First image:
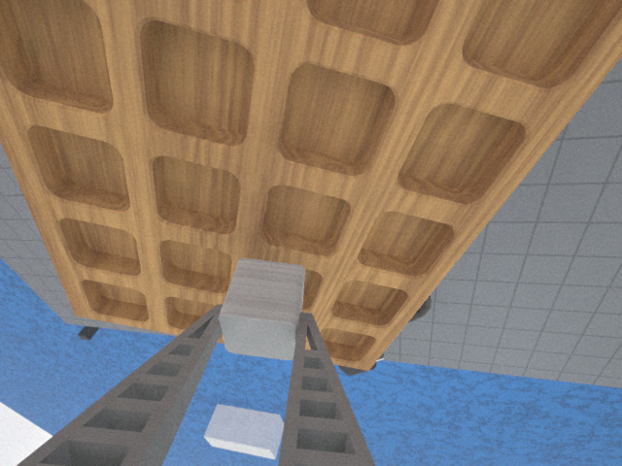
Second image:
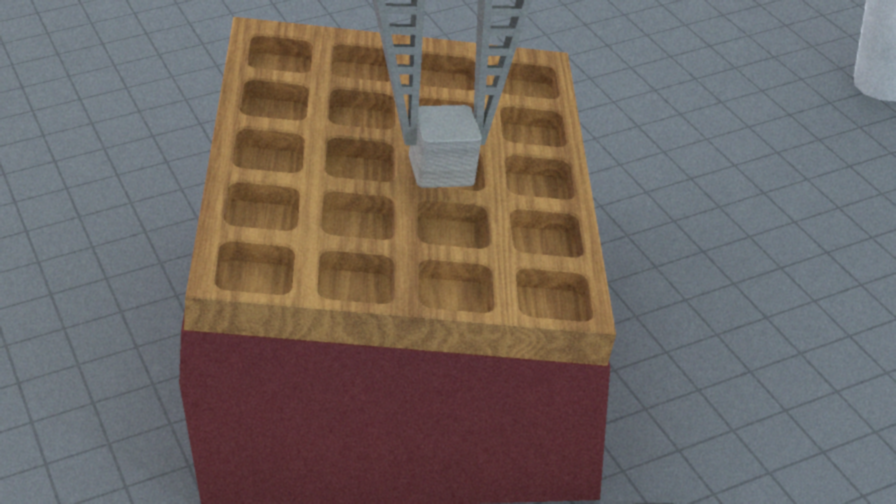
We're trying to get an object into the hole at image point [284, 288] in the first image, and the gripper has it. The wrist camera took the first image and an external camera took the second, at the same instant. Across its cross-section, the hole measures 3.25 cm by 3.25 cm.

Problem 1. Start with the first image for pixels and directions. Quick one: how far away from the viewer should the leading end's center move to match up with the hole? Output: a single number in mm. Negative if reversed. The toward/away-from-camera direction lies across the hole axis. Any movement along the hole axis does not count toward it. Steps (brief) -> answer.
The first image: leading end at (272,281), hole at (284,288)
The second image: leading end at (441,169), hole at (453,222)
Let g be the gap along the axis, d the offset away from the first image's camera, and s the offset to the right in the first image
s ≈ -5.7 mm
In the first image it looks -2.0 mm out along the axis: 0.79 g + 0.61 d + 0.01 s = -2.0
In the second image it looks 22.9 mm out along the axis: 0.8 g - 0.59 d + 0.12 s = 22.9
Solving: g = 13.9 mm, d = -21.2 mm
Answer: 21.2
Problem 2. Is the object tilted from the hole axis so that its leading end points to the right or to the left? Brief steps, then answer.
Leading end at (272,281)
20 mm back along its center line: (262,324)
If it were straight, that would be at (263,323)
The difference has a component of 1.7 px to the left
At about 2.71 px/mm, that's 1.7 / 2.71 = 0.6 mm
Its back end leans asin(0.6 / 20) = 2° that way, so its leading end points to the right
Answer: right
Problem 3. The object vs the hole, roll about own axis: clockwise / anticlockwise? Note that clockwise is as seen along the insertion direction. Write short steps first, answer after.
Across its leading end, its midline runs from (241,278) to (303,285)
Matched to the hole, that would run from (241,274) to (302,288)
So it's rolled about 10° anticlockwise
Answer: anticlockwise
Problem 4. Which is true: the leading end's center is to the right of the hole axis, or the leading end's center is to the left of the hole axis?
left
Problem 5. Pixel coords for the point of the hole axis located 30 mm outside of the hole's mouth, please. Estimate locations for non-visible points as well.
(274,344)
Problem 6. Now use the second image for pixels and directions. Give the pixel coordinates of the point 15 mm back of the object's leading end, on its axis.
(444,143)
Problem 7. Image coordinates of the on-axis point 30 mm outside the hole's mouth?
(463,169)
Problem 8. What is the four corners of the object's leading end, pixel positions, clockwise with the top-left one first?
(408,153), (462,151), (474,185), (418,188)
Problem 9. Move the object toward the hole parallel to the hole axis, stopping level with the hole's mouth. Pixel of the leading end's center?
(437,193)
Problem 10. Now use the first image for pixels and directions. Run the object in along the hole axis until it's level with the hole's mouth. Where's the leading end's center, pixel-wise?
(277,257)
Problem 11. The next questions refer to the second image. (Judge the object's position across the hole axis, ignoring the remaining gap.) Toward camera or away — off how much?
19.7 mm away from the camera.
